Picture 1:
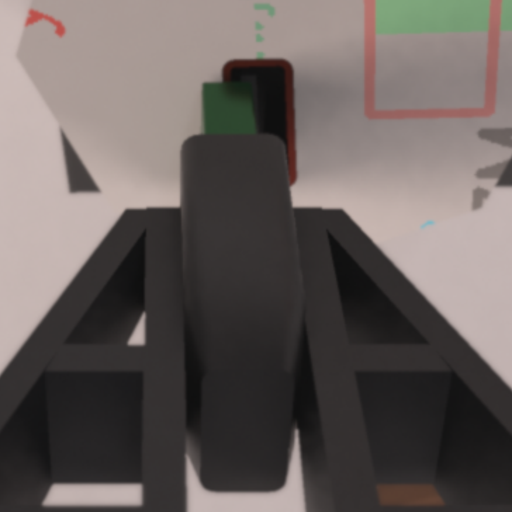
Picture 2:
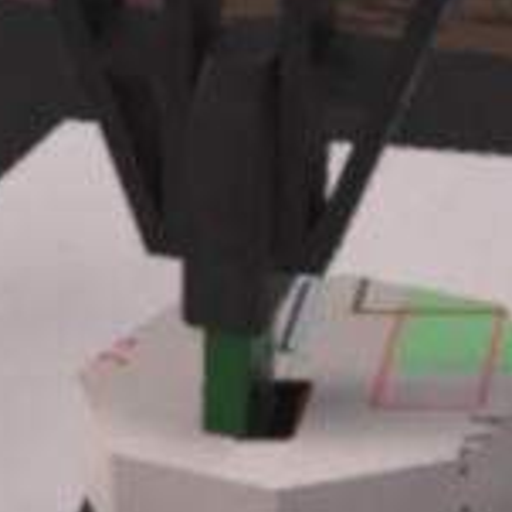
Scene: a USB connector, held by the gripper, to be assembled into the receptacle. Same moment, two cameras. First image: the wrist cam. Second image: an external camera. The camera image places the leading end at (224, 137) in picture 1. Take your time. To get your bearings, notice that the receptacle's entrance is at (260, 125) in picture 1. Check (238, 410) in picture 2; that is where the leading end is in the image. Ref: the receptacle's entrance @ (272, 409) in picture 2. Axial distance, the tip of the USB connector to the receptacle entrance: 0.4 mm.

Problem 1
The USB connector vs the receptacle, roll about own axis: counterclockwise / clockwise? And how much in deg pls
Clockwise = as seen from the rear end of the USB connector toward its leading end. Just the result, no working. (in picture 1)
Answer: clockwise, 5°
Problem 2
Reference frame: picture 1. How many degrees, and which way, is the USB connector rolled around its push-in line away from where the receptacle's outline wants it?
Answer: 5° clockwise.
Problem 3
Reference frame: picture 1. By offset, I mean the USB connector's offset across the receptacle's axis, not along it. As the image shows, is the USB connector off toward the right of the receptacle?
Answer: No
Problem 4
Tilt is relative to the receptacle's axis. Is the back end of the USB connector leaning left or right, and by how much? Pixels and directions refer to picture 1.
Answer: Right, 6°
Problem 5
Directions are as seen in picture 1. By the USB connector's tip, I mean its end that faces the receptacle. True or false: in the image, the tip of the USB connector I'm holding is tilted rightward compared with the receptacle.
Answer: False
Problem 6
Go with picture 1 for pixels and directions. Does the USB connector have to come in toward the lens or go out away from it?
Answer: in
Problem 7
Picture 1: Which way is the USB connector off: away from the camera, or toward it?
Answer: away
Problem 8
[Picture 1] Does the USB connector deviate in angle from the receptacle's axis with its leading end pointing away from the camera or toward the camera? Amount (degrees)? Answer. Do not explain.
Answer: away, 1°
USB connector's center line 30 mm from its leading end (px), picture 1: (239, 349)
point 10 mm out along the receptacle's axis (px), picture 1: (255, 186)
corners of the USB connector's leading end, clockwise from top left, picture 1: (201, 80), (251, 80), (247, 191), (199, 191)
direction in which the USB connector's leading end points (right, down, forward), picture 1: [0.00, -0.59, 0.81]
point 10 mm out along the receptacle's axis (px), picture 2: (266, 317)
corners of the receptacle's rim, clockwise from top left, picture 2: (258, 381), (307, 382), (287, 438), (237, 438)
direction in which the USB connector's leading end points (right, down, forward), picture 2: [-0.05, 0.91, 0.40]
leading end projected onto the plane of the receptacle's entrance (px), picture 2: (238, 413)
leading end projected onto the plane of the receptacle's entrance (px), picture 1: (225, 135)
